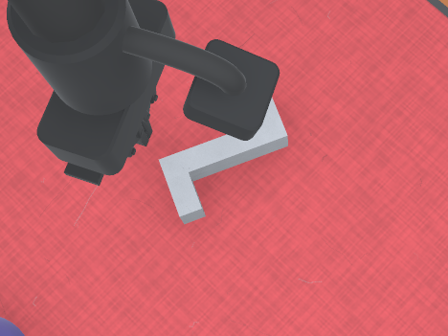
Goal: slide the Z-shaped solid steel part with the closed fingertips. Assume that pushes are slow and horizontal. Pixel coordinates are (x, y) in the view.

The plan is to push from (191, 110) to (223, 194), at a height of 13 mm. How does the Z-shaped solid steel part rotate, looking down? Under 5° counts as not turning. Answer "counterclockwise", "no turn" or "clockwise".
counterclockwise

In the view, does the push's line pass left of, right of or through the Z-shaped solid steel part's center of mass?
Left of it

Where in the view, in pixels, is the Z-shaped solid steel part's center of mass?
(224, 152)

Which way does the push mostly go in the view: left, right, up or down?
down
